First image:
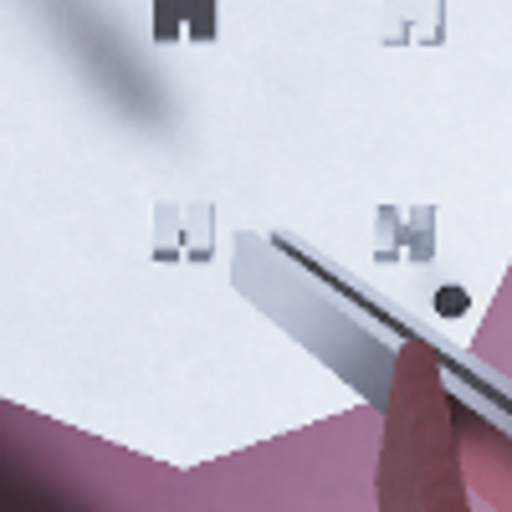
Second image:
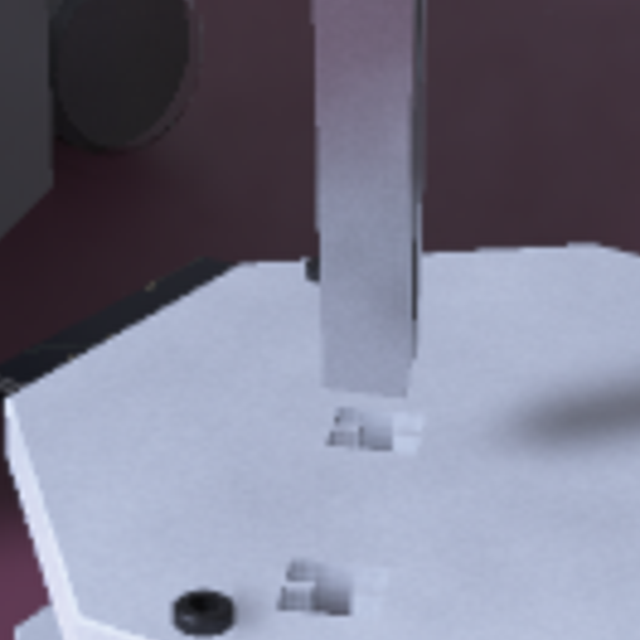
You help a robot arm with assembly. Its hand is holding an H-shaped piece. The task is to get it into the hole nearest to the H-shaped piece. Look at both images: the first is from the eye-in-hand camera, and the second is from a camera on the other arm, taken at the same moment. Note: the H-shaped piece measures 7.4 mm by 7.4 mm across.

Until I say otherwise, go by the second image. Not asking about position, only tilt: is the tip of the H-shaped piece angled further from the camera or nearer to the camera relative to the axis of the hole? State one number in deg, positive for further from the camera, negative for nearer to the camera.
19

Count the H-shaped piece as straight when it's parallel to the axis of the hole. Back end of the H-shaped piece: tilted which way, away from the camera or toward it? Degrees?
Toward the camera, 19°

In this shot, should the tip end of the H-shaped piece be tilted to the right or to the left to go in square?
It should be tilted to the left.

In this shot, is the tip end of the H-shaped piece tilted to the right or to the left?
It's tilted to the right.

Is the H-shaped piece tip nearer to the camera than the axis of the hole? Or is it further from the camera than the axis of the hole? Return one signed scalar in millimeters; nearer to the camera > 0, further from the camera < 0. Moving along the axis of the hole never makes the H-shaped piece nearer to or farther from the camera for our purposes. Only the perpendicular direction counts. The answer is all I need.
10

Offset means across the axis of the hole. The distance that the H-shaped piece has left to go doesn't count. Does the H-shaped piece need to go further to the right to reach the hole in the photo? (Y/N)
Y

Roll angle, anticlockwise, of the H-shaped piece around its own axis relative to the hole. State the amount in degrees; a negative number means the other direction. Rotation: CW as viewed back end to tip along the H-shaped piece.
-3

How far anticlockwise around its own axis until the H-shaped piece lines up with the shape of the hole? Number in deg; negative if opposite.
3

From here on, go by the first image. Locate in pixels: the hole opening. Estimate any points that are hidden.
(182, 233)

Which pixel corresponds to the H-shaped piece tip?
(257, 256)

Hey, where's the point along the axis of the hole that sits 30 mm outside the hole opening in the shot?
(181, 307)

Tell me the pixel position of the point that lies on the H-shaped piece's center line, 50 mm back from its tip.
(448, 401)

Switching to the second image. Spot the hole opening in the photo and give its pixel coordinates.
(376, 429)

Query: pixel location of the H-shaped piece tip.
(371, 367)

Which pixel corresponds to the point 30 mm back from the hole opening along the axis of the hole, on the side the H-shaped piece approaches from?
(392, 122)

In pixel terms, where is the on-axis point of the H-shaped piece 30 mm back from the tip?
(371, 89)

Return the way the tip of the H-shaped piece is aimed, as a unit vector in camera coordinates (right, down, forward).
[-0.05, 0.65, 0.76]

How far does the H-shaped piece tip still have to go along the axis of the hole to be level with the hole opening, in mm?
11 mm

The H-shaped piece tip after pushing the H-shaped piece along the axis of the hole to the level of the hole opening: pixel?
(366, 476)

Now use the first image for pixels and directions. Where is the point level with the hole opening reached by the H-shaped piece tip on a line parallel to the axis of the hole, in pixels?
(253, 232)

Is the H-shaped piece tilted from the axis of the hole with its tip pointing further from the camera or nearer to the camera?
Nearer

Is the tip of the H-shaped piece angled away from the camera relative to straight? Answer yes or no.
no
